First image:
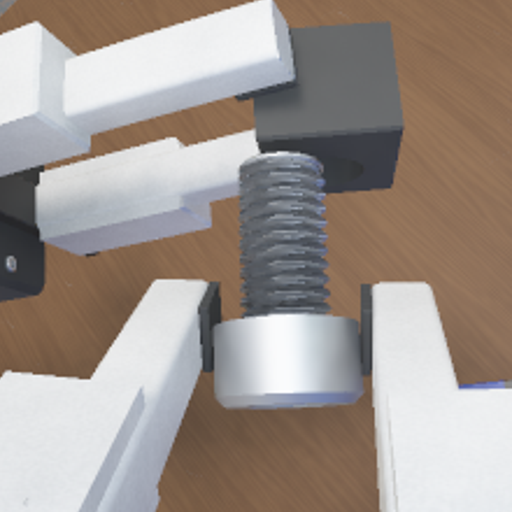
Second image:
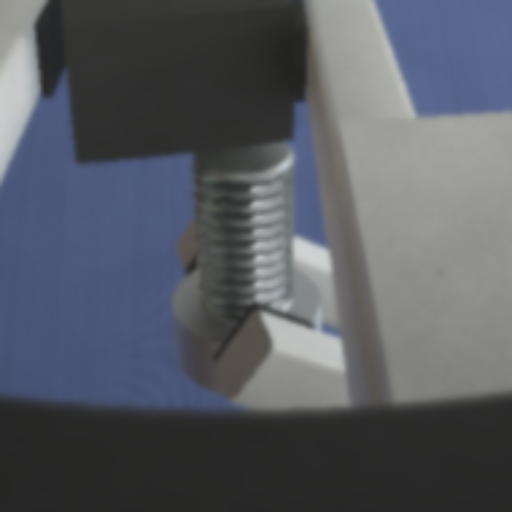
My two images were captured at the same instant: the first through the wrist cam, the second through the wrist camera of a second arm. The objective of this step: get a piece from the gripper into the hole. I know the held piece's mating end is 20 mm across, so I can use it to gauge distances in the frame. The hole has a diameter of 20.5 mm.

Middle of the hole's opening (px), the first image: (323, 173)
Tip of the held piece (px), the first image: (280, 166)
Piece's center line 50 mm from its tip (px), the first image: (289, 389)
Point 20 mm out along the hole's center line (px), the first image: (329, 251)
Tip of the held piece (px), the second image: (242, 151)
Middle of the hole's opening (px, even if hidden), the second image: (158, 123)
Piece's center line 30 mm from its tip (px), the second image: (245, 275)
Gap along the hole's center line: 0.32 cm
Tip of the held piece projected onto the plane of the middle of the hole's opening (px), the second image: (242, 137)
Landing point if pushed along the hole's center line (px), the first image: (280, 153)
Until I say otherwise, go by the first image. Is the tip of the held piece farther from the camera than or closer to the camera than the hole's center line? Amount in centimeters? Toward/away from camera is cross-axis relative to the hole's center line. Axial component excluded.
Closer, 1.45 cm
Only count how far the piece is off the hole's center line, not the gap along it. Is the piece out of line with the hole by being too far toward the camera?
Yes
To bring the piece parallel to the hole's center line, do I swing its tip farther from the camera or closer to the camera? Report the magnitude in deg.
0 deg
